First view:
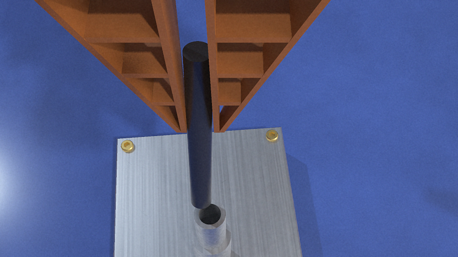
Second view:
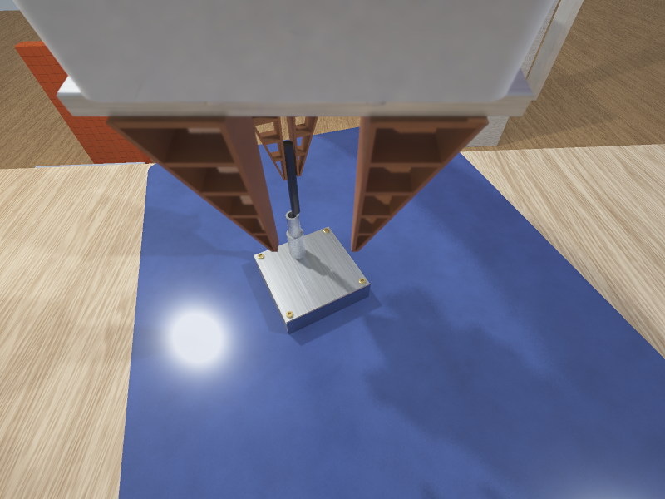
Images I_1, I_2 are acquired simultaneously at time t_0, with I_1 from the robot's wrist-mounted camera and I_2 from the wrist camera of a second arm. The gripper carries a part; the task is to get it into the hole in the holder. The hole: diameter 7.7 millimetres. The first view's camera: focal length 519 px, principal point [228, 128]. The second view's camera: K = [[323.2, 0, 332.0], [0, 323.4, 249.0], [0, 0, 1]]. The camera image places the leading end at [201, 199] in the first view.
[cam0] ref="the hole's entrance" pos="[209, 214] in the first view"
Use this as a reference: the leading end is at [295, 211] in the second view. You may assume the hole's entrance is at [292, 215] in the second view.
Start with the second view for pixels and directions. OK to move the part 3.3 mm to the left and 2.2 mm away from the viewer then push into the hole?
Not yet. Swing the part's rear end 7° away from the viewer, pivoting on its leading end. Then make that move, and push it straight in.
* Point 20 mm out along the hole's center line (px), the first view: [208, 190]
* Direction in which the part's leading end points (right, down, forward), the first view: [-0.03, 0.62, 0.78]
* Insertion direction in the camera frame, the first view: [-0.01, 0.52, 0.86]
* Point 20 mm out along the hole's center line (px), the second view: [289, 196]
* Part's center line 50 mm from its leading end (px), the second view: [290, 165]
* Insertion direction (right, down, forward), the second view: [0.01, 0.64, 0.77]
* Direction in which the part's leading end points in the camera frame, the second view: [-0.02, 0.54, 0.84]
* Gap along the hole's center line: 5.8 mm
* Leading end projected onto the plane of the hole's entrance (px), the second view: [296, 216]
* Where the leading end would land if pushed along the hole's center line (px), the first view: [201, 206]

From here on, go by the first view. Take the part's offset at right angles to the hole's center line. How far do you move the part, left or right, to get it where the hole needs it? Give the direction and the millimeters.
2.5 mm right
